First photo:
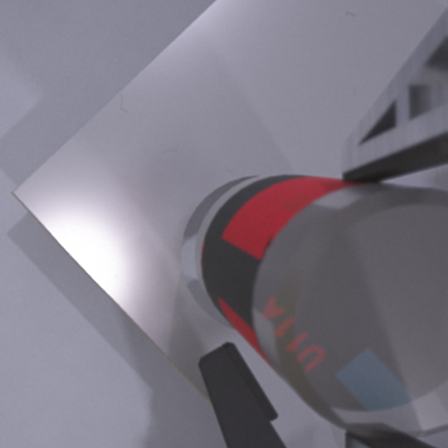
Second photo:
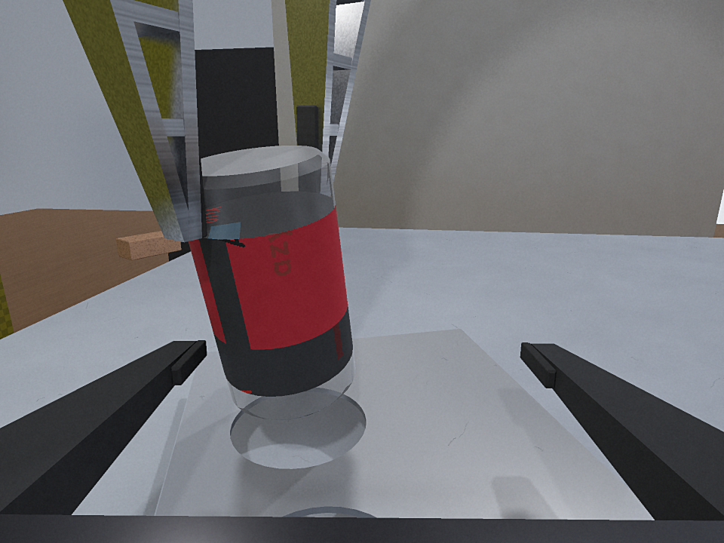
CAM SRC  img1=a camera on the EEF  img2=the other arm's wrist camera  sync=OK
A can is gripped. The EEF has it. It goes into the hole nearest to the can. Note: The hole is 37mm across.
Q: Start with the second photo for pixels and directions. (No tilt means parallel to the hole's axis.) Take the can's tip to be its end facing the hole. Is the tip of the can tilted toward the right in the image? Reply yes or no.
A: yes
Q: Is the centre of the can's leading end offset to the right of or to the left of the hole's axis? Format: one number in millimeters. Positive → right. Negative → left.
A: -1
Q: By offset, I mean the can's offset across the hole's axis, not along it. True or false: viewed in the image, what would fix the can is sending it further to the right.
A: True
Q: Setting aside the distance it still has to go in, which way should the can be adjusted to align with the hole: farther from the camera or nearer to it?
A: Nearer
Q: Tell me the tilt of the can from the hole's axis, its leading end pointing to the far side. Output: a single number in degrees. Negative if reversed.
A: 8
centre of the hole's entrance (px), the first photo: (260, 254)
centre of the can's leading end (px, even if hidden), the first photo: (271, 252)
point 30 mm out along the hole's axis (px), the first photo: (306, 250)
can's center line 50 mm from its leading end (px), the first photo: (377, 304)
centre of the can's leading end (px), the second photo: (294, 380)
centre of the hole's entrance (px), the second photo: (299, 422)
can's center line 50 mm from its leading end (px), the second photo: (259, 201)
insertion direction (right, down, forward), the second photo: [0.00, 0.96, 0.28]
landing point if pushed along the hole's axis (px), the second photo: (296, 420)
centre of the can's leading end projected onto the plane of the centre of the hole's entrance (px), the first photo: (255, 253)
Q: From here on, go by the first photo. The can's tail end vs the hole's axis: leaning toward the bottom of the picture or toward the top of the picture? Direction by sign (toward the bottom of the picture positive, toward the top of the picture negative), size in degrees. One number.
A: 10
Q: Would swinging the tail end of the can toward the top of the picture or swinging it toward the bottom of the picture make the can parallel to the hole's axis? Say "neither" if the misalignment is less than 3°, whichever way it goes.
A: up
